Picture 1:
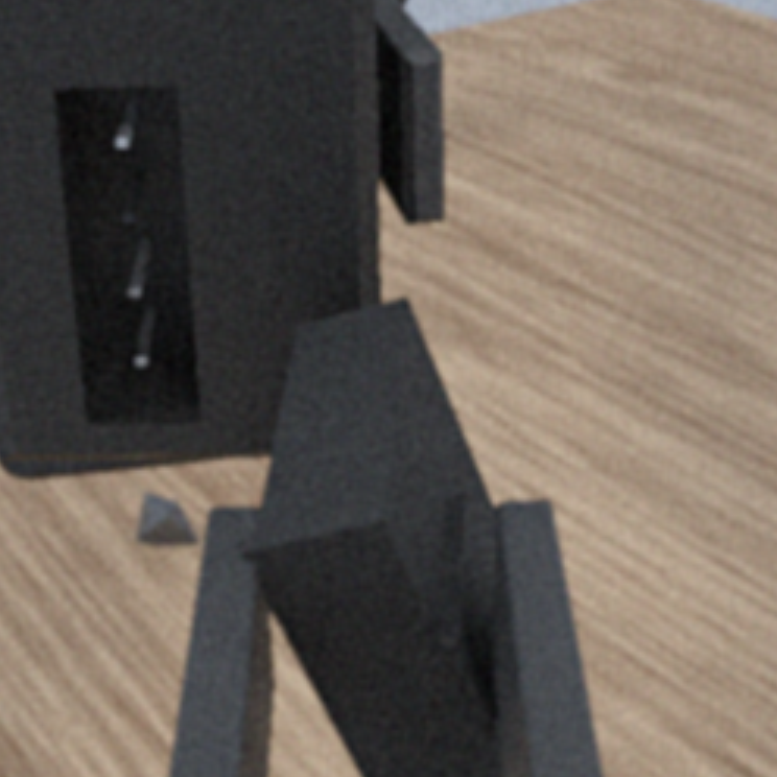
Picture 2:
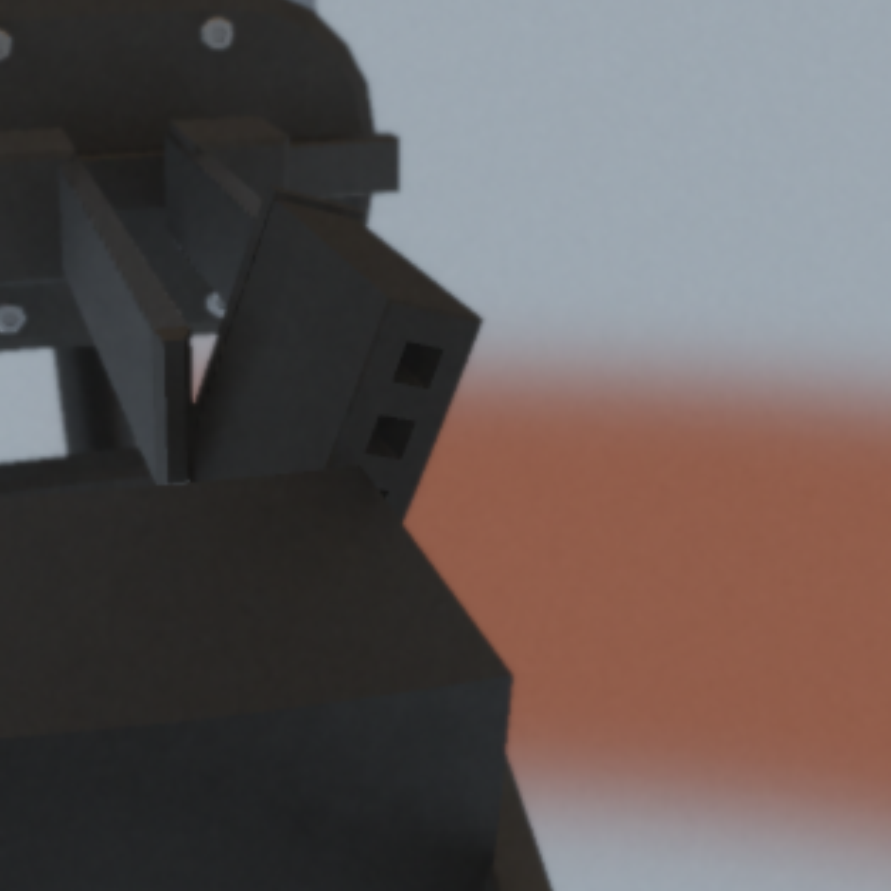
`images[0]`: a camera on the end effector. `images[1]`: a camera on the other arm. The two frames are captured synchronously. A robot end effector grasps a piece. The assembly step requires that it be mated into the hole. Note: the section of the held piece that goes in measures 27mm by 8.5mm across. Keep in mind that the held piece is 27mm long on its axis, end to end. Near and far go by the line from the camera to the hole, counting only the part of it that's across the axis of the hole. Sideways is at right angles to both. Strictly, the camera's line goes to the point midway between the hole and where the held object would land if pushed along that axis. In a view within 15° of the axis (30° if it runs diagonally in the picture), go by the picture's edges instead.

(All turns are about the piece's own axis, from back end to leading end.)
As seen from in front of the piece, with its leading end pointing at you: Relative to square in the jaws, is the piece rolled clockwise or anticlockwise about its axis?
clockwise

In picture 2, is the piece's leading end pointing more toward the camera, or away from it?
toward

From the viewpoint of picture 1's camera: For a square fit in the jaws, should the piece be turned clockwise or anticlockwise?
clockwise

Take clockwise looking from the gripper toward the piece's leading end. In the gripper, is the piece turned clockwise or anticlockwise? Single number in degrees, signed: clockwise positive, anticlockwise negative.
-18.9
